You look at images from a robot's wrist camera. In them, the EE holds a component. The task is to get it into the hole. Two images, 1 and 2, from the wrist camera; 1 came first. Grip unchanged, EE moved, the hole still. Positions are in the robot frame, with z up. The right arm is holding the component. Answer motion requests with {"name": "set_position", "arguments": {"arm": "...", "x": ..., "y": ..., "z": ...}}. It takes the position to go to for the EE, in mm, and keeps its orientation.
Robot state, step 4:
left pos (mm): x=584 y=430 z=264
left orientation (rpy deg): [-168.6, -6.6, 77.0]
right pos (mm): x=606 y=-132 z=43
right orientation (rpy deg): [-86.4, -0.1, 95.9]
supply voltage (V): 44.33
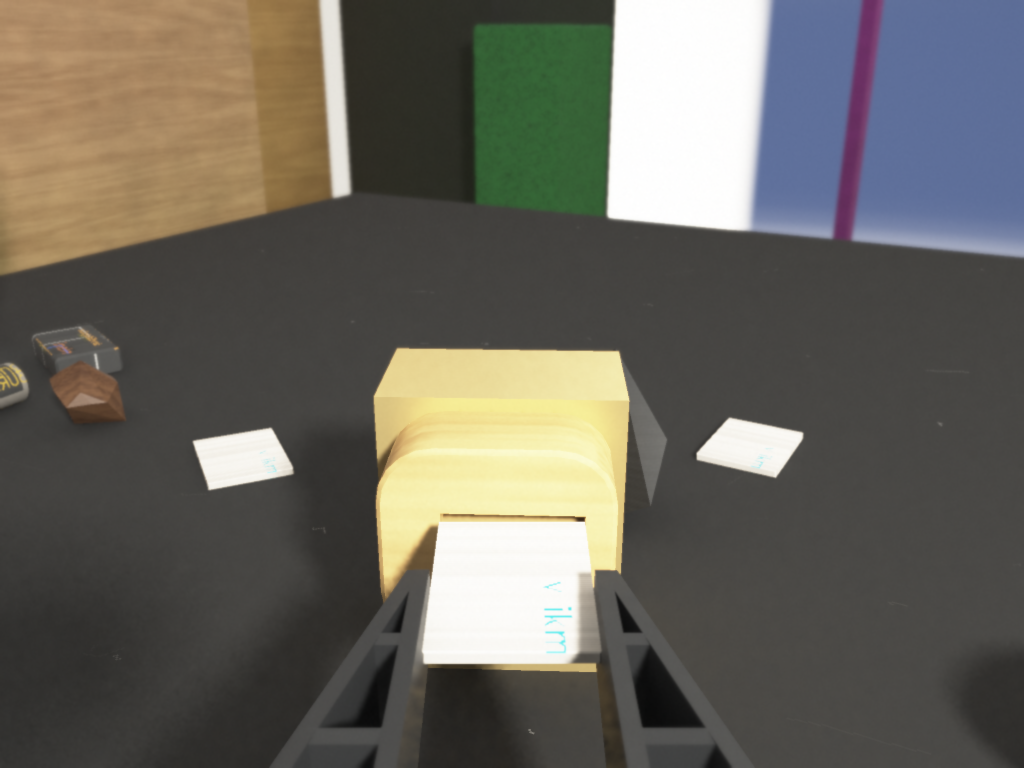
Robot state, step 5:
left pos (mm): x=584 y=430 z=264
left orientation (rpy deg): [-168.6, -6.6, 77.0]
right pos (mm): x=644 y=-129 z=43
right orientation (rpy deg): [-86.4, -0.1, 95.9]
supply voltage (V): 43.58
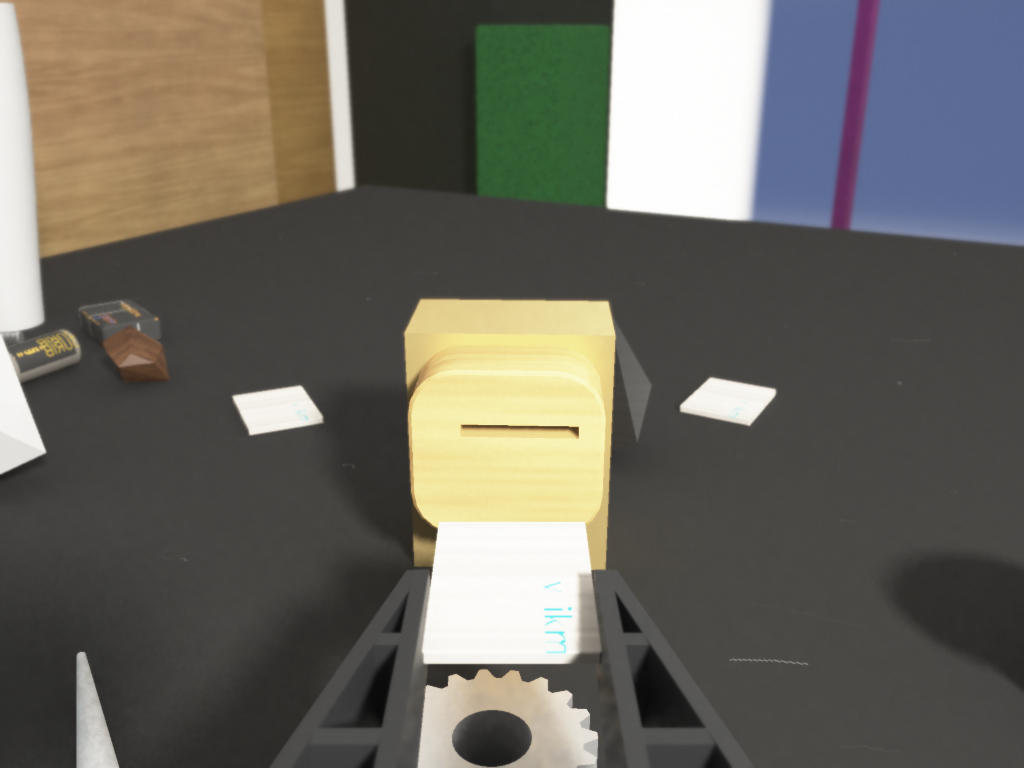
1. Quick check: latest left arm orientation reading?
[-168.6, -6.6, 77.0]
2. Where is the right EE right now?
x=644 y=-129 z=43
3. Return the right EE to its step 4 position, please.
{"name": "set_position", "arguments": {"arm": "right", "x": 606, "y": -132, "z": 43}}
